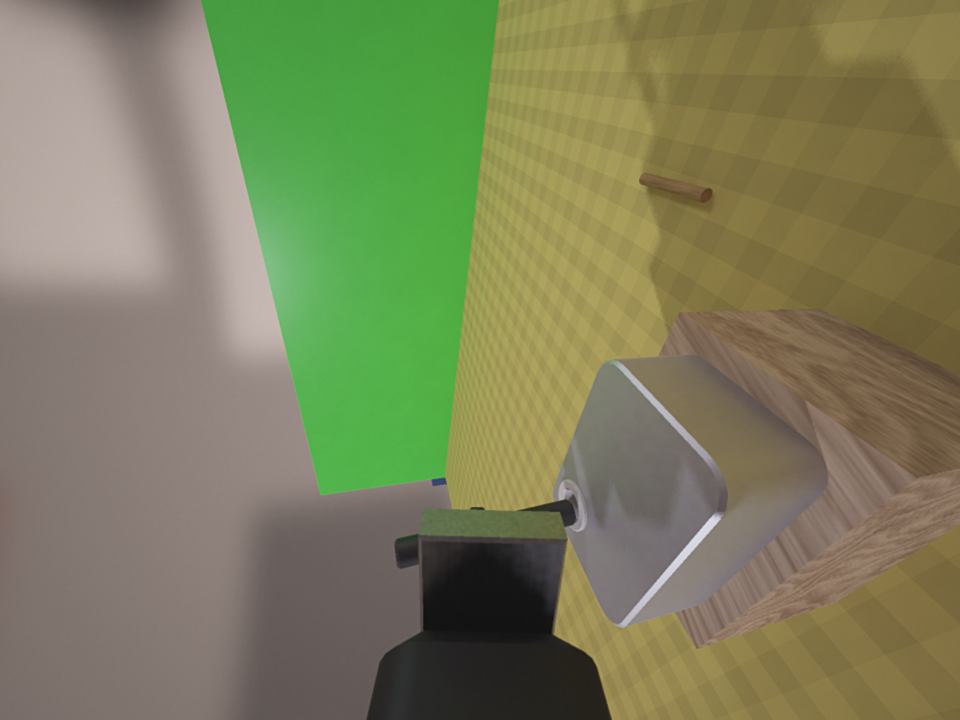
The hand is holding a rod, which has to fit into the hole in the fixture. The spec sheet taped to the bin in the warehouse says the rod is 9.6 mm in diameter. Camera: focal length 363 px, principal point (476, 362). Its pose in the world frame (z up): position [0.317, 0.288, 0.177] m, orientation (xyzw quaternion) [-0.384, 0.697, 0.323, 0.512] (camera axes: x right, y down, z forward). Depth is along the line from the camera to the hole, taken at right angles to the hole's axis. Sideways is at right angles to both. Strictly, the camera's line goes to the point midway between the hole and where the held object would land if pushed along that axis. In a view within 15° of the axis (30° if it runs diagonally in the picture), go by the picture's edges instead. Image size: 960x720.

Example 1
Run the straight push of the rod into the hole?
No. Swing the rod's back end 3 deg up in the image and 2 deg toward the camera, pivoting on its tip. Shift the rod 2 mm up in the image and 3 mm away from the camera. Then slide it straight in.
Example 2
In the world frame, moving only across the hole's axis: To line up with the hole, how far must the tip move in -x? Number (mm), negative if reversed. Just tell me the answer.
-2
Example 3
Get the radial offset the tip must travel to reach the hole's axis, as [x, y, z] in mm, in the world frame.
[2.5, 2.6, 0.0]
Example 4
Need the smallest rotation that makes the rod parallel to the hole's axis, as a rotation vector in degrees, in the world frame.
[3, 2, 0]
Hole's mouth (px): (569, 505)
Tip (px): (570, 511)
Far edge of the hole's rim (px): (563, 506)
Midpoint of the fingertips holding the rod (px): (476, 523)
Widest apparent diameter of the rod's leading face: 22 px
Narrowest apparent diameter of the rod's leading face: 8 px
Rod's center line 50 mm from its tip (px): (443, 542)
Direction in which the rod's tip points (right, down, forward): [0.96, -0.12, 0.25]
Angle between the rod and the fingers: 74 deg
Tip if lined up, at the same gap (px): (566, 505)
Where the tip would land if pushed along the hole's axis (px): (574, 510)
